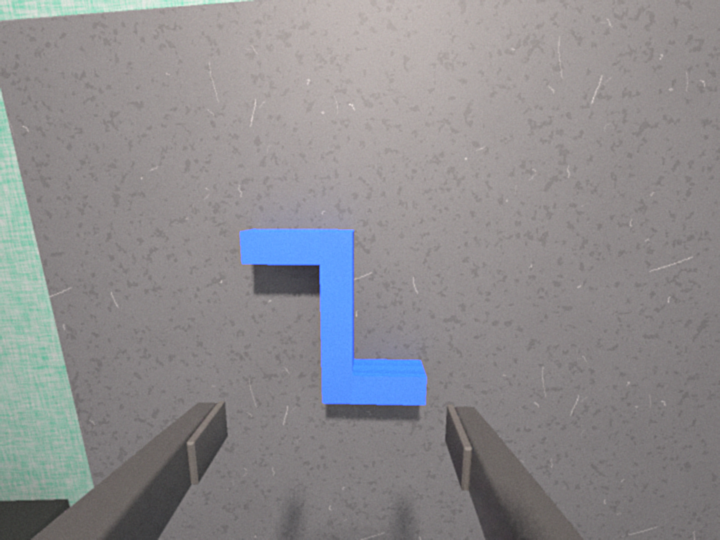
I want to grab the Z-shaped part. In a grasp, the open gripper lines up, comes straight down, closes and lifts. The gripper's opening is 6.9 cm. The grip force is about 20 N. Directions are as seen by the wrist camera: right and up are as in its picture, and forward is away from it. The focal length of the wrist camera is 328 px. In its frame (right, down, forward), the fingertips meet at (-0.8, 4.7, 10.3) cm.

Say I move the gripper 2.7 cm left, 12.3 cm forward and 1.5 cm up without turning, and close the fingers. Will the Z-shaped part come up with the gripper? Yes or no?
Yes

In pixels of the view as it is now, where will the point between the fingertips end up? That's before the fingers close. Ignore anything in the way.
(309, 316)
